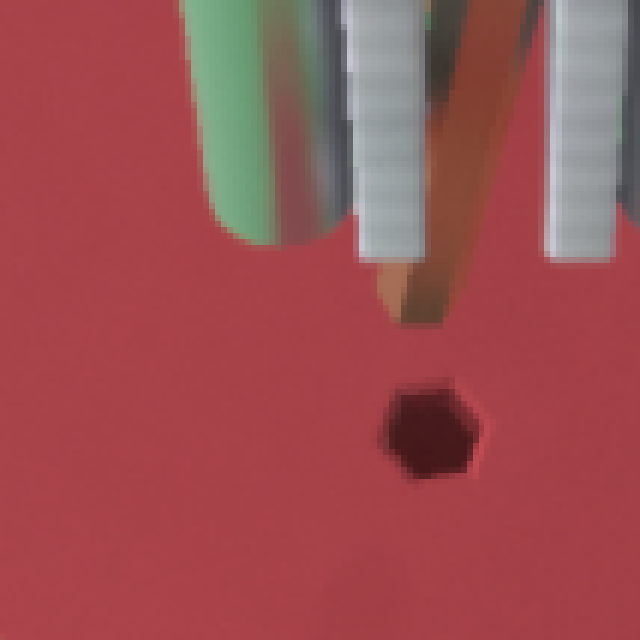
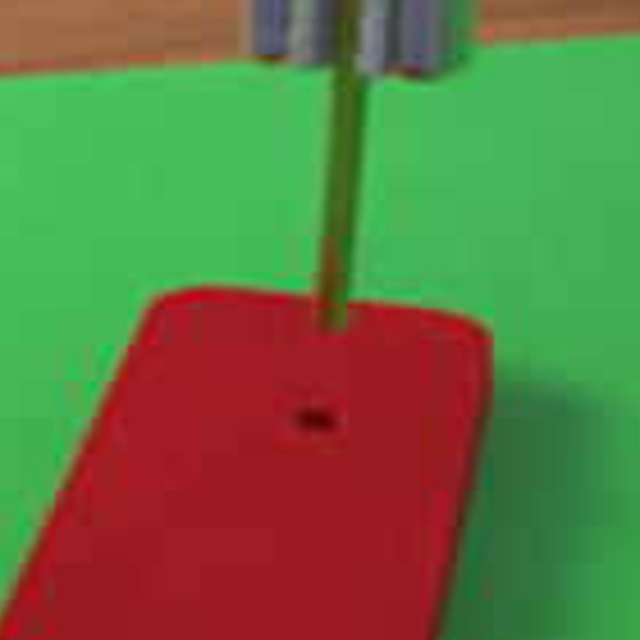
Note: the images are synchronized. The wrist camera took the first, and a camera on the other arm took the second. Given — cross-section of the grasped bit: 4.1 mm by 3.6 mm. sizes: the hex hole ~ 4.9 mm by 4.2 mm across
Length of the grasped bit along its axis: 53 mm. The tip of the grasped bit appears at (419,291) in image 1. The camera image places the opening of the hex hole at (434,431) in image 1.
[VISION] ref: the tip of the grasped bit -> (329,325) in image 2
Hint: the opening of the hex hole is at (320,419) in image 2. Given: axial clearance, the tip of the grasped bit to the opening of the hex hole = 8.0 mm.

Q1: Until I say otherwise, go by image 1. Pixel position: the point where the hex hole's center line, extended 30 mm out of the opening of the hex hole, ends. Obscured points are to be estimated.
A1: (461,284)

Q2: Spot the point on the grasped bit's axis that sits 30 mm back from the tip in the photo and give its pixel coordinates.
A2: (470,72)

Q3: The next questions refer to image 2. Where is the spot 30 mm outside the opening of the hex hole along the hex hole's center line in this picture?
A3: (329,142)

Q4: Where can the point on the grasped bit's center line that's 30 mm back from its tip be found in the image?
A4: (352,47)

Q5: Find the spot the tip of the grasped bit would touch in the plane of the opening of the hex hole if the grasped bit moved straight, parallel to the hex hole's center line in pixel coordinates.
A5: (326,397)

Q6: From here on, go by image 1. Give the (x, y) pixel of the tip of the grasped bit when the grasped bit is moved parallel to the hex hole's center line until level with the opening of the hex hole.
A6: (413,330)

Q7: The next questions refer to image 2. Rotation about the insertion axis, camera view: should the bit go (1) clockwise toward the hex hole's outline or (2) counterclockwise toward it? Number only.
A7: 2

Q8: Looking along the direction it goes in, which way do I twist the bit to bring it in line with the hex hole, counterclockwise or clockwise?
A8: Twist it 10.9° counterclockwise.

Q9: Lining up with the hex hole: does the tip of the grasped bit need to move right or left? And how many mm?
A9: left, 1 mm

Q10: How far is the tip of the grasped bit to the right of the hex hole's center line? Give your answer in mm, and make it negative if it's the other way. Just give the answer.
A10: 1

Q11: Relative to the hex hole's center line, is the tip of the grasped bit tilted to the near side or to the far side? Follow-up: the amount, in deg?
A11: near side, 2.0°

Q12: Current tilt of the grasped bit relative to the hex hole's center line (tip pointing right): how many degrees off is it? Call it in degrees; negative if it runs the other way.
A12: -2.7

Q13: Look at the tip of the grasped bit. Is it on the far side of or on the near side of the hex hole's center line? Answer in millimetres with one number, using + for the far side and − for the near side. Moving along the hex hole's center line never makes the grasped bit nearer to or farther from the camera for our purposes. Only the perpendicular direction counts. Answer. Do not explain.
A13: 5

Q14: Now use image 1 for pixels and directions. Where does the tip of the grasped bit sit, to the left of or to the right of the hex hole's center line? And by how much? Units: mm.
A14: left, 1 mm

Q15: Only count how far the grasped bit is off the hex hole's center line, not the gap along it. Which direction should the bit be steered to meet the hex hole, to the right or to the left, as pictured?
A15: It should be steered to the right.
